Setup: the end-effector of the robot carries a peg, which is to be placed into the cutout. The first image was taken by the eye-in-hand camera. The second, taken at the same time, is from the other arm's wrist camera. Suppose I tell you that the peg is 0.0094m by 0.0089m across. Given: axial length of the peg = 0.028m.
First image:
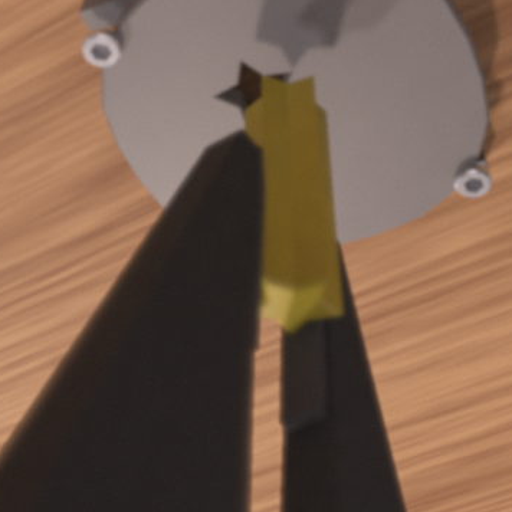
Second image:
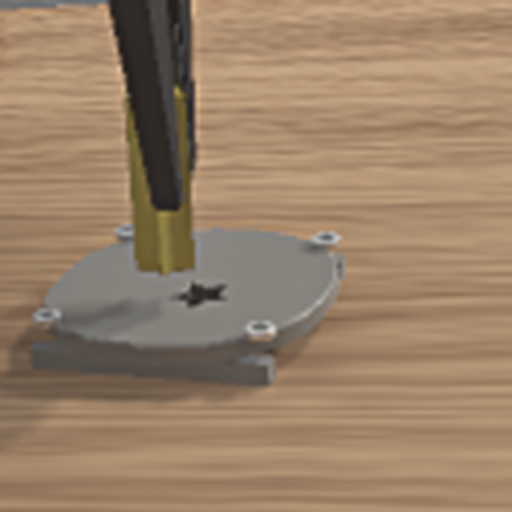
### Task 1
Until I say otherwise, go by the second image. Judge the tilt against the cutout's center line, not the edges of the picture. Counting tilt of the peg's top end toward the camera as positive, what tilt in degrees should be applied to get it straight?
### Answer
5.6°
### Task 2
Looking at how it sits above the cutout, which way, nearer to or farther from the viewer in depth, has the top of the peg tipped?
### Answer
Away from the viewer
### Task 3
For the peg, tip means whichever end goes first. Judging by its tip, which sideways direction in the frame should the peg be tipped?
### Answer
Right
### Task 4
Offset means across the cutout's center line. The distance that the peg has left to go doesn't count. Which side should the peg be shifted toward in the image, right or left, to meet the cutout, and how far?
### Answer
Right, 4.6 mm
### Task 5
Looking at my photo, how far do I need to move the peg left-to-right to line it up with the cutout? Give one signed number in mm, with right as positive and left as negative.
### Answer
+4.6 mm
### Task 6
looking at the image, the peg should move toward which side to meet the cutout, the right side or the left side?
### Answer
the right side
